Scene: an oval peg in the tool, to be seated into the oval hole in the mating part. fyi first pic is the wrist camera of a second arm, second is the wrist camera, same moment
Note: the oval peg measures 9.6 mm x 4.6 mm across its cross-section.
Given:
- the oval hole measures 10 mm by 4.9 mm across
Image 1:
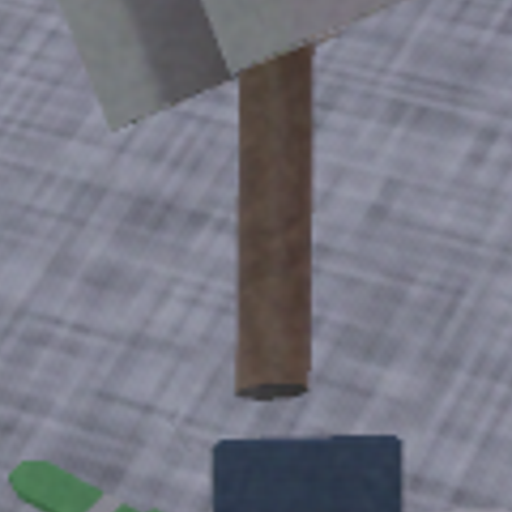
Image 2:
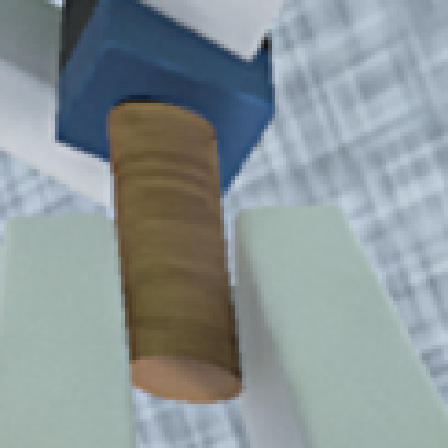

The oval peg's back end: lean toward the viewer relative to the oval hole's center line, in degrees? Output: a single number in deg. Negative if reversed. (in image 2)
-4
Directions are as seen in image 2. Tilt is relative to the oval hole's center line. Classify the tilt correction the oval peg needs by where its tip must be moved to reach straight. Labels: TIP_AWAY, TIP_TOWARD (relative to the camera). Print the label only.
TIP_AWAY
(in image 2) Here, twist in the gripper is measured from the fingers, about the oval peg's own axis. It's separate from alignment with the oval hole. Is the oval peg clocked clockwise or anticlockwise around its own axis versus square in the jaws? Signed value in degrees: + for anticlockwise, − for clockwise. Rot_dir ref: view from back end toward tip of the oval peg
-17
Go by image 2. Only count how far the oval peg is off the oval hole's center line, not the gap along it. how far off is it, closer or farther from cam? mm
closer, 2 mm
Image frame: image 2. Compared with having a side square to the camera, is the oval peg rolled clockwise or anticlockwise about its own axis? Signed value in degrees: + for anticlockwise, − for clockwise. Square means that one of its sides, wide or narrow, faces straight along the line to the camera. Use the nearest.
-21
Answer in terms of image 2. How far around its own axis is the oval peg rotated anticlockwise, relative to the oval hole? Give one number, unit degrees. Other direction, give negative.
8
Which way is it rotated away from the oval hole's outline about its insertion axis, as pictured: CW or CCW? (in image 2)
CCW
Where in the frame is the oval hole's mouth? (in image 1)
(301, 440)
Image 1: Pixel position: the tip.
(272, 392)
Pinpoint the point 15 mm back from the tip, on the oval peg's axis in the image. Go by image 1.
(275, 159)
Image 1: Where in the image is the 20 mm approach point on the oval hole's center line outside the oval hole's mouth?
(294, 128)
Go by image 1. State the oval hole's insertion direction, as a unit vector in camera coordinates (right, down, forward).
[0.03, 1.00, 0.07]
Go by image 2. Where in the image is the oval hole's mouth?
(164, 126)
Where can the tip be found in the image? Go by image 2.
(161, 125)
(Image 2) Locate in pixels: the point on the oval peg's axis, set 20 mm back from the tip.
(174, 280)
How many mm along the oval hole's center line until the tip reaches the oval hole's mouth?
3 mm
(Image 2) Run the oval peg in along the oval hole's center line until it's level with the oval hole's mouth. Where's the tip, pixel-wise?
(161, 105)
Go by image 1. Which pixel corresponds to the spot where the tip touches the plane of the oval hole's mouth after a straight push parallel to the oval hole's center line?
(273, 440)
